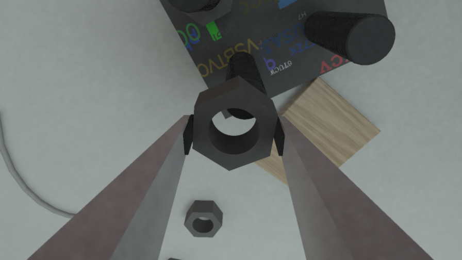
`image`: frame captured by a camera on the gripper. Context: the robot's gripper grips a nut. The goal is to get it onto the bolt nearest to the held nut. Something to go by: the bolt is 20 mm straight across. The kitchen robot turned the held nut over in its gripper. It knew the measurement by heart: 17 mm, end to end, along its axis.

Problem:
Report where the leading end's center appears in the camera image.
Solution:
(234, 115)

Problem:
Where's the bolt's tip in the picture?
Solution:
(245, 100)

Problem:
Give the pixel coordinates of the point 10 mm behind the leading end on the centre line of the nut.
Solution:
(233, 124)

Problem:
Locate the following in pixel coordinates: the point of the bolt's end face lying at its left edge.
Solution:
(224, 101)

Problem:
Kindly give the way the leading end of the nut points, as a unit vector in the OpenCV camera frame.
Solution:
[0.02, -0.44, 0.90]

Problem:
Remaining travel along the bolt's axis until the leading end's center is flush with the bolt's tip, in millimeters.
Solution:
0.7 mm

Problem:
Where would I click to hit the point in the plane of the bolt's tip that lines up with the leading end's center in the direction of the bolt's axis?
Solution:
(234, 115)

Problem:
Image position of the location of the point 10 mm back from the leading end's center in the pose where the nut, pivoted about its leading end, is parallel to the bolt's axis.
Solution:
(233, 124)

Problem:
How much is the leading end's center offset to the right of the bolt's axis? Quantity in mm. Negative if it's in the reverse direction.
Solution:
-5.3

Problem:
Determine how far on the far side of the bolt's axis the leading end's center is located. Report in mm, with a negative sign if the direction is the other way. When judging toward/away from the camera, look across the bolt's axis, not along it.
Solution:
+6.9

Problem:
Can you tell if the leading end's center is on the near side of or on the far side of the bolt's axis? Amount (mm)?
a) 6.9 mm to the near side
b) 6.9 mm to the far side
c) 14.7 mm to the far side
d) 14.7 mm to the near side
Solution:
b
